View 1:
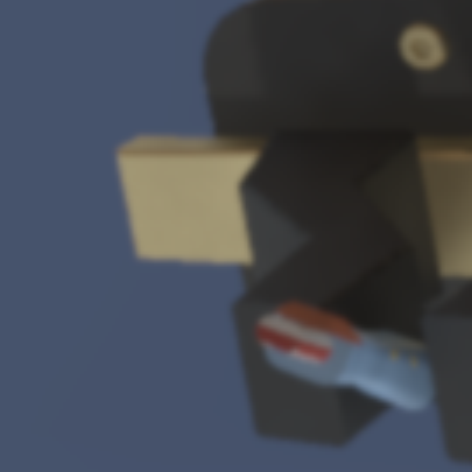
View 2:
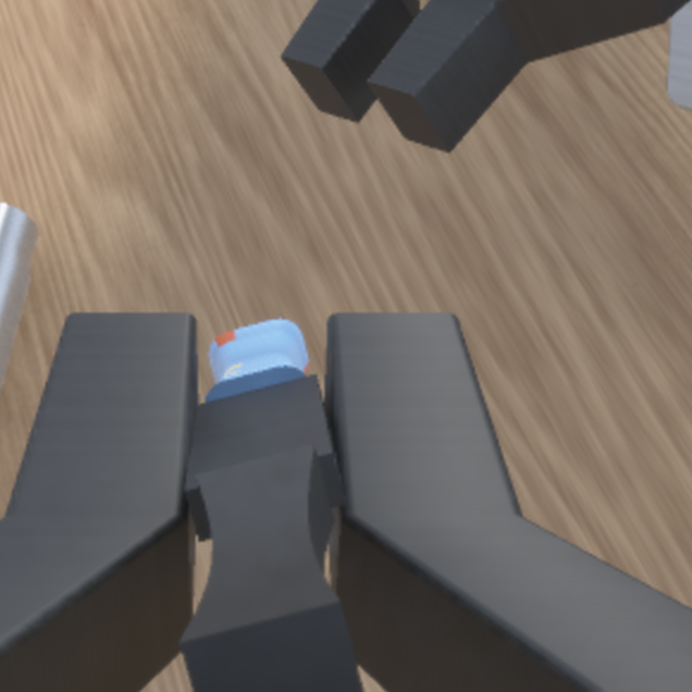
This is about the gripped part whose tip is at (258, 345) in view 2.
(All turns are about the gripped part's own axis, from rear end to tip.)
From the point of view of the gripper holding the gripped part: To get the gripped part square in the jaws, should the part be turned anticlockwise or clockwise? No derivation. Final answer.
clockwise
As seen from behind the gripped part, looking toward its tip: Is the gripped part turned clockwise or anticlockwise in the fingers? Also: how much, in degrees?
anticlockwise, 15°
